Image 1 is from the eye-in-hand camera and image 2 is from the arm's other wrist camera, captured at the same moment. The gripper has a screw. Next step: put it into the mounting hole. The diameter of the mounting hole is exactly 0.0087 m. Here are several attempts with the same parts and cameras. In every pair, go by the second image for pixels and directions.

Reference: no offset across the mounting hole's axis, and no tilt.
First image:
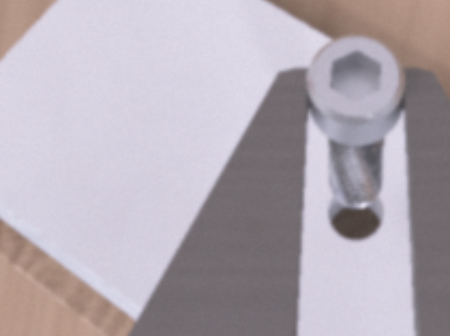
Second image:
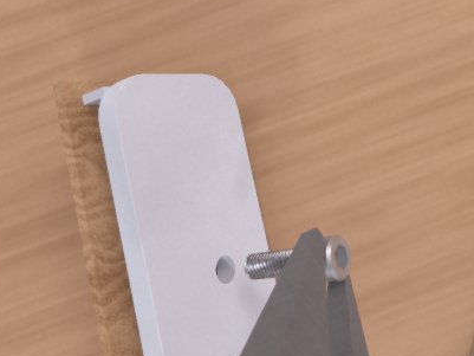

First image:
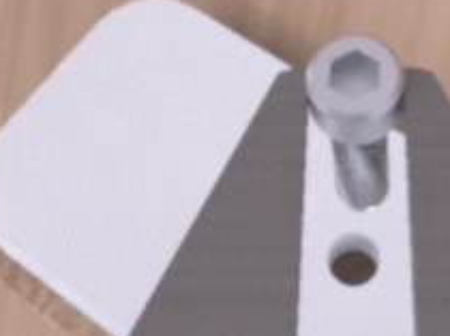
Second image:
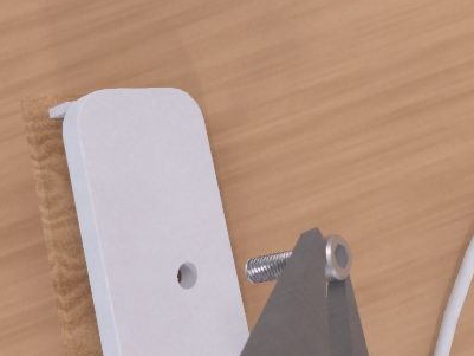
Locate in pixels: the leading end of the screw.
[253, 270]

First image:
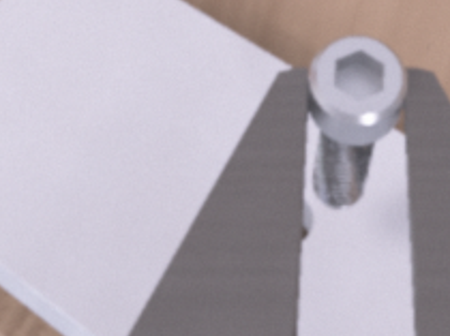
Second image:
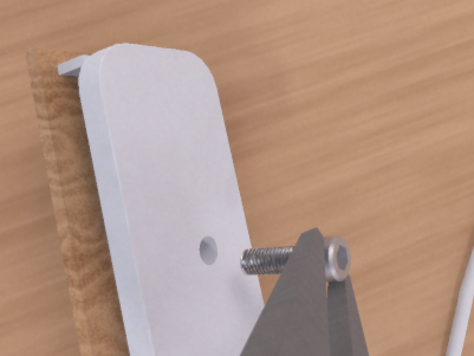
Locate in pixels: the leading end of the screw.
[247, 261]

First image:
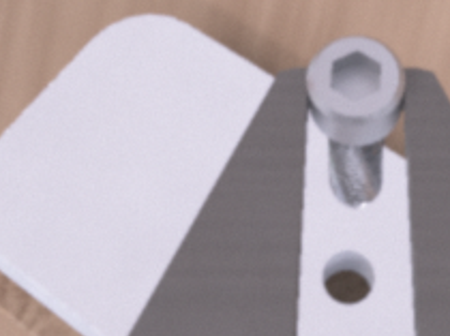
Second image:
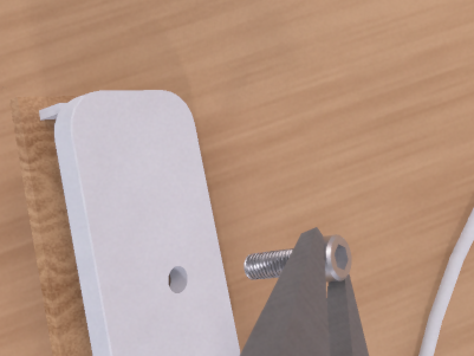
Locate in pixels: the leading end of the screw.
[252, 266]

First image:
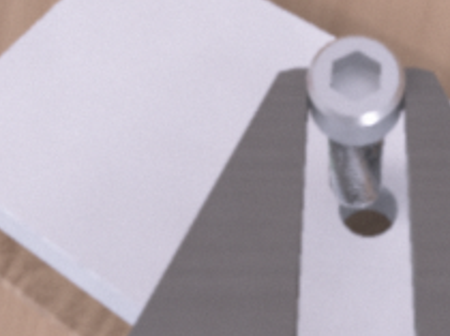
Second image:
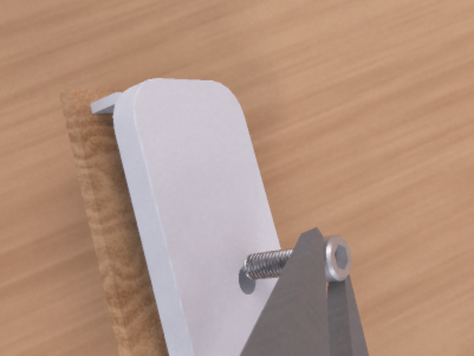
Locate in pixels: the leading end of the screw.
[252, 266]
